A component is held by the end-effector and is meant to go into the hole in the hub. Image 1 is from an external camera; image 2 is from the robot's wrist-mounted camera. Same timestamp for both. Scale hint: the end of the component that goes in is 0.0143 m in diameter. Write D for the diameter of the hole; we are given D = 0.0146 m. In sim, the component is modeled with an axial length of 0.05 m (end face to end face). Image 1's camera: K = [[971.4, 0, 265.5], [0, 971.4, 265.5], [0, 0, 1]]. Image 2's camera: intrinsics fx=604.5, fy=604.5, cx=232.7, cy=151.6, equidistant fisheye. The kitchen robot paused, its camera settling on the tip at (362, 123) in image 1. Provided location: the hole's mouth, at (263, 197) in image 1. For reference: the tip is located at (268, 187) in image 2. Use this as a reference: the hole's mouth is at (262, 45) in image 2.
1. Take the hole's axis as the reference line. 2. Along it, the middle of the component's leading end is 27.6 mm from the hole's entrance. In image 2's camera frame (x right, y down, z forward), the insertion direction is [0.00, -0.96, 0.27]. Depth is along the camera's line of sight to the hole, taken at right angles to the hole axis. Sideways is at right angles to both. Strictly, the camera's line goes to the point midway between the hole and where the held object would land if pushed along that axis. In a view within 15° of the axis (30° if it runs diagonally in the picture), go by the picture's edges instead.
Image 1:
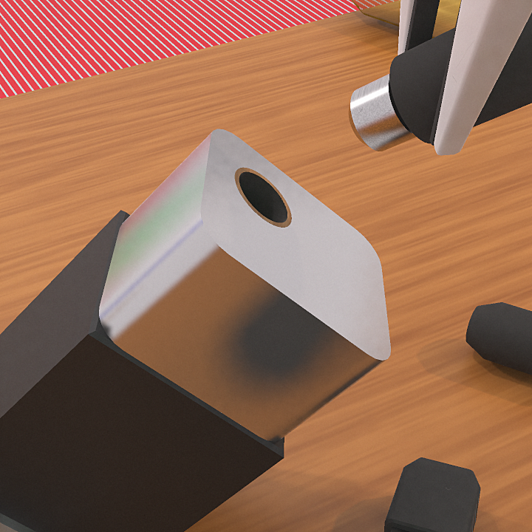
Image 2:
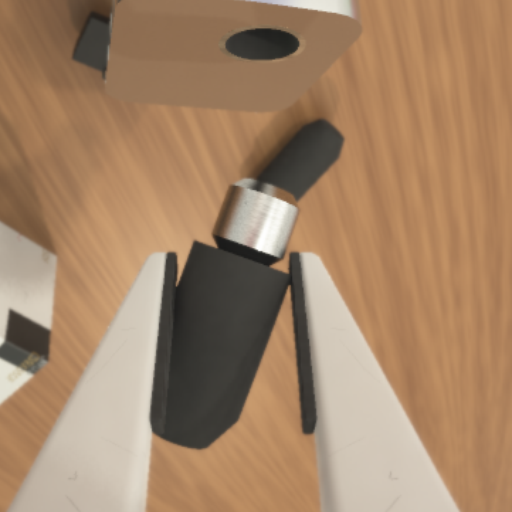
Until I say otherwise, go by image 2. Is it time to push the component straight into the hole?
No. Tilt the component's rear end 20° to the right and 4° toward the viewer, pivoting on its tip. Shift the component 1 mm to the left and 4 mm toward the viewer. Then push it straight in.
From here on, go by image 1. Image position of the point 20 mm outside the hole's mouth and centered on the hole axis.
(325, 139)
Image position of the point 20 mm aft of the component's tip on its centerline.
(442, 87)
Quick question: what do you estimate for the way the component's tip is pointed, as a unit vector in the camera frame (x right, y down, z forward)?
[-0.74, 0.27, 0.61]
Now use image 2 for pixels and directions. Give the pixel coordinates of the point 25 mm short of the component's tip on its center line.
(223, 312)
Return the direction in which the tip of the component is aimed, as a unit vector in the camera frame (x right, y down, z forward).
[0.34, -0.93, 0.16]
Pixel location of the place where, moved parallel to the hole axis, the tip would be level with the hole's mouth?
(266, 54)
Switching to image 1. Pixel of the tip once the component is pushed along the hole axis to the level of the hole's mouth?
(277, 202)
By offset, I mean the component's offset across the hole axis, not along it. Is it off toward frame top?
No
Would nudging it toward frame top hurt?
No
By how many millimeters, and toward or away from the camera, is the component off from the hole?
3 mm away from the camera.
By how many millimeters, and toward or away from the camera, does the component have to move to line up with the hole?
3 mm toward the camera.
